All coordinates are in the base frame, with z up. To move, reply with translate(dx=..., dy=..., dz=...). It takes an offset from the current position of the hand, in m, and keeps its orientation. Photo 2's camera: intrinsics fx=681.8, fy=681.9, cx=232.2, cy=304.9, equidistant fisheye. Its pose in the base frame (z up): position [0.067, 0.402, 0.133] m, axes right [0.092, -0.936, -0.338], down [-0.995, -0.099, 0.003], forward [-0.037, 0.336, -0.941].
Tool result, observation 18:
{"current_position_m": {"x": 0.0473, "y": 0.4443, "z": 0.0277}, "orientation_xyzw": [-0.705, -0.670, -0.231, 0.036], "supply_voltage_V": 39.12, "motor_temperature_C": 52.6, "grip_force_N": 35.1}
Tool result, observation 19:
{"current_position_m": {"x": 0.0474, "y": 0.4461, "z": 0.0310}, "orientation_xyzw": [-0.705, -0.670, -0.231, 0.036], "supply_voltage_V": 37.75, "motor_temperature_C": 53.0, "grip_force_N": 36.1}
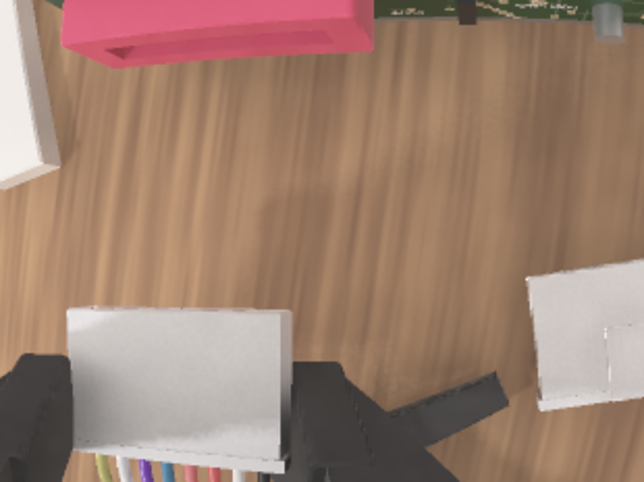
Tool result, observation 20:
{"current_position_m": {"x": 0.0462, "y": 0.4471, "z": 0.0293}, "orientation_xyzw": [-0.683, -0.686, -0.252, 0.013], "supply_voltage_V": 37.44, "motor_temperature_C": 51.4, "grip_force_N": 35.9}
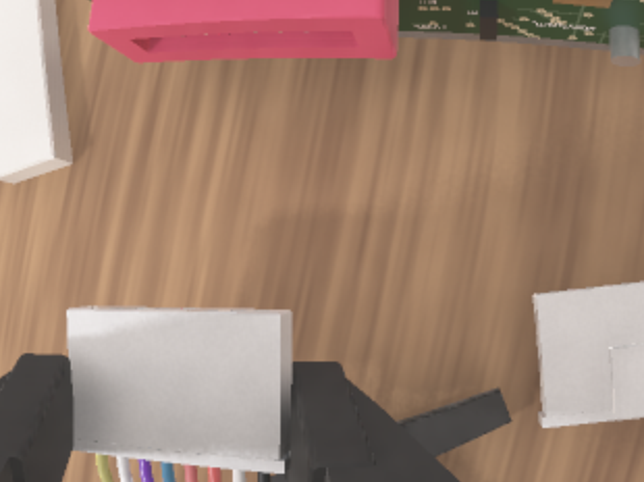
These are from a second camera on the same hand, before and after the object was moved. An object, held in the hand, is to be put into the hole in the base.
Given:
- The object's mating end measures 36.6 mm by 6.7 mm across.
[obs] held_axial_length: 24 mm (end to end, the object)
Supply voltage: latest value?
37.44 V
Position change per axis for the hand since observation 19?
{"x": -0.0012, "y": 0.0010, "z": -0.0017}
